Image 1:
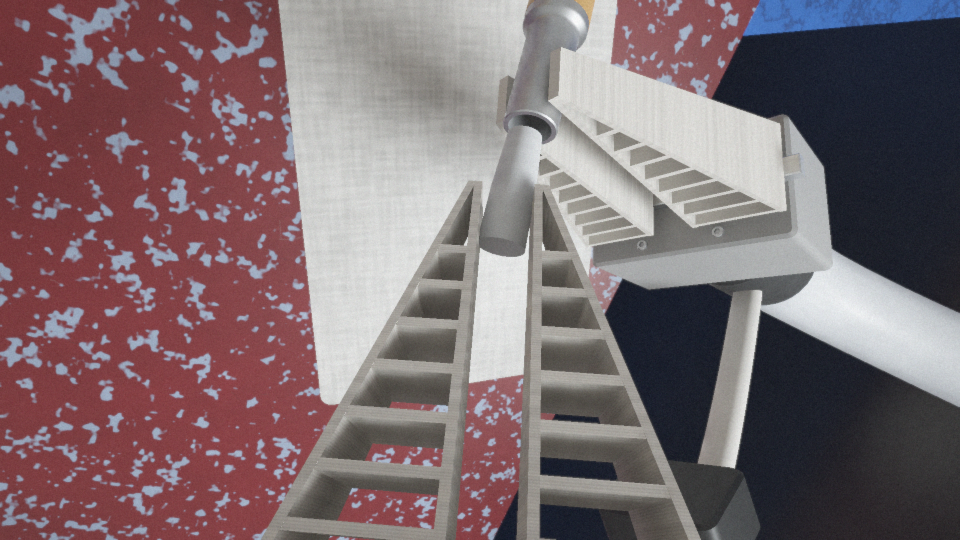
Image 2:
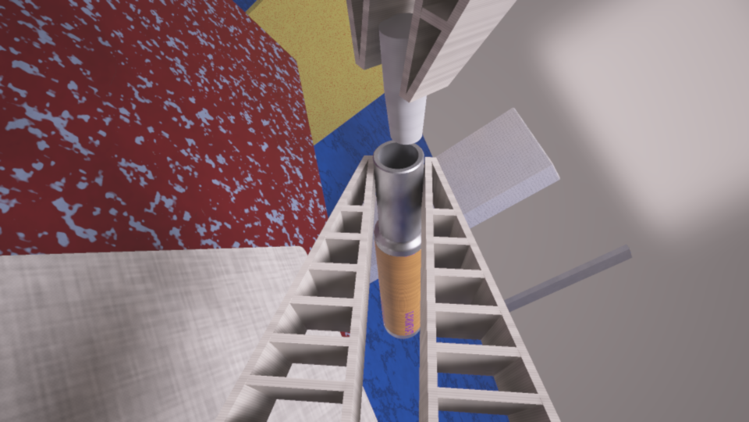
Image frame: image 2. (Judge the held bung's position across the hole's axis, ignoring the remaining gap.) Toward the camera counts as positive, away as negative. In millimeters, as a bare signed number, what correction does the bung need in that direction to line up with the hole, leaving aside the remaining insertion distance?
4

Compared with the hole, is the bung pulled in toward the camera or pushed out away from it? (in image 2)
Pushed out

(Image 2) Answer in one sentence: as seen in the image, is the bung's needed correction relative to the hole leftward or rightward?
Its needed correction is leftward.

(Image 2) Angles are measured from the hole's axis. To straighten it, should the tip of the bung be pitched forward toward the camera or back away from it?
The tip should be pitched forward toward the camera.

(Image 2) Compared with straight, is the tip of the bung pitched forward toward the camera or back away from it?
The tip is pitched back away from the camera.
